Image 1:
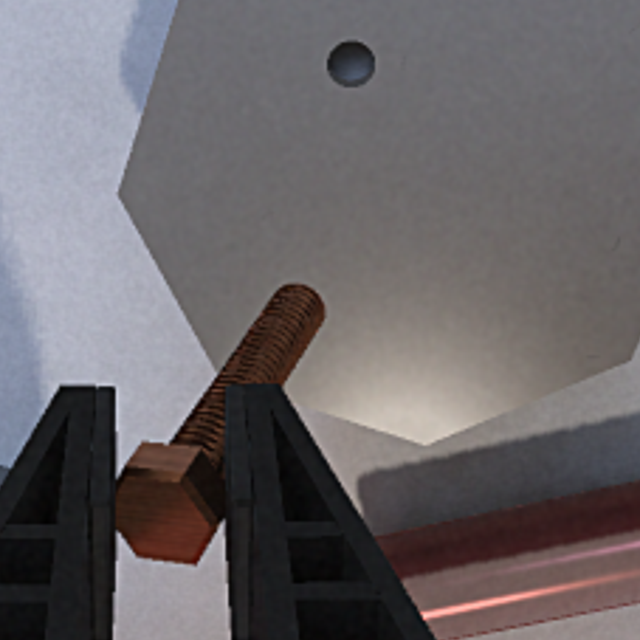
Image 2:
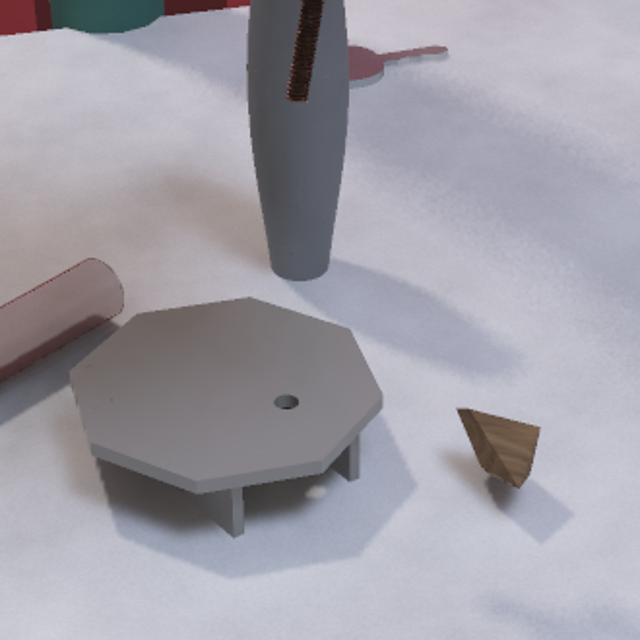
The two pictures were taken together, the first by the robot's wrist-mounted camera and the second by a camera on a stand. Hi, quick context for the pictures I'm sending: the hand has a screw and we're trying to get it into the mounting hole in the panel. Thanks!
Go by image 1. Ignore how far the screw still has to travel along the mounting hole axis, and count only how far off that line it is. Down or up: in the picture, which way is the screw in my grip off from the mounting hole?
down

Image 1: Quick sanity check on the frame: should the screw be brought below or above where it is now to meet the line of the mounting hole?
Above

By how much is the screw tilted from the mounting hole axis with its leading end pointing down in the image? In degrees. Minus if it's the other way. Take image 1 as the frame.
-6

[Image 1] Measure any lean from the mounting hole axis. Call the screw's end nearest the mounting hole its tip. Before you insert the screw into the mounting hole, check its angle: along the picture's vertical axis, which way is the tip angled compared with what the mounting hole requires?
Up
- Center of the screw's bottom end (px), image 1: [299, 307]
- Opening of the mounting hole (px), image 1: [351, 64]
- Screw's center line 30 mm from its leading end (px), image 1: [173, 497]
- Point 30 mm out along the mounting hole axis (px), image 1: [351, 133]
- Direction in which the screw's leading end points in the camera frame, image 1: [0.36, -0.44, 0.82]
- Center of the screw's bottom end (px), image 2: [296, 100]
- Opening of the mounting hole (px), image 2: [286, 402]
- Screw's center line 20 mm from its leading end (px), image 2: [312, 6]
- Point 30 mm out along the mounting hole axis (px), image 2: [284, 296]
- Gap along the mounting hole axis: 77.4 mm
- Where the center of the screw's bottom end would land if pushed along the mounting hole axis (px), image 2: [299, 393]
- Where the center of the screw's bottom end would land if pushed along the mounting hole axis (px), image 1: [315, 73]

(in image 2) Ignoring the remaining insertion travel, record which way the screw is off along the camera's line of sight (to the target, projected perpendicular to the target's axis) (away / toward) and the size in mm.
Away, 3.5 mm

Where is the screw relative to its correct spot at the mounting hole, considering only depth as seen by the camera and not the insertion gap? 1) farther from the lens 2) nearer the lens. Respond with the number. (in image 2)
1
